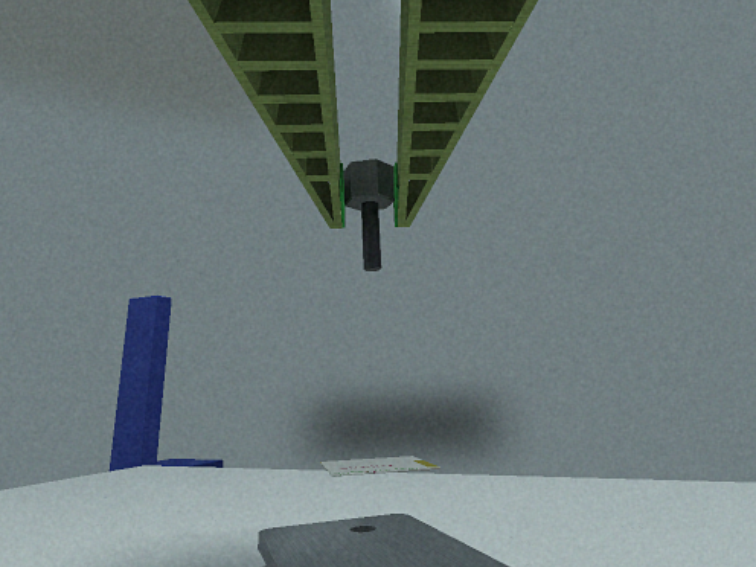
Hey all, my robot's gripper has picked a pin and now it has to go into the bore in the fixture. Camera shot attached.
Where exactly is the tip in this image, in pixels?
(372, 270)
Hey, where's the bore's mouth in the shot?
(363, 529)
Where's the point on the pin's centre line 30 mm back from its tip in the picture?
(368, 176)
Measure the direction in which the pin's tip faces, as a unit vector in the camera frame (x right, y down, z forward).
[0.05, 0.95, -0.30]
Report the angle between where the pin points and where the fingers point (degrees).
66 degrees
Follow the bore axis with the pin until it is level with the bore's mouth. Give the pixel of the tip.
(377, 529)
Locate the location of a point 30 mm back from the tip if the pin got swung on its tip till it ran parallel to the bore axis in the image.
(370, 176)
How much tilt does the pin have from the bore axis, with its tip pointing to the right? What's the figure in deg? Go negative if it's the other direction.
1
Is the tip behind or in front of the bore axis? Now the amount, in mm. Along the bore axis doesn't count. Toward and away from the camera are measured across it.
In front, 1.2 mm
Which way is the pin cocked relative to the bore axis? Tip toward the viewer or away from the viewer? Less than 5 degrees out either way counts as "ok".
ok
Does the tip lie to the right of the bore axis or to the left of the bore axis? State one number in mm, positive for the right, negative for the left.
3.8
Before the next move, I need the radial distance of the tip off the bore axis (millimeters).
3.9 mm
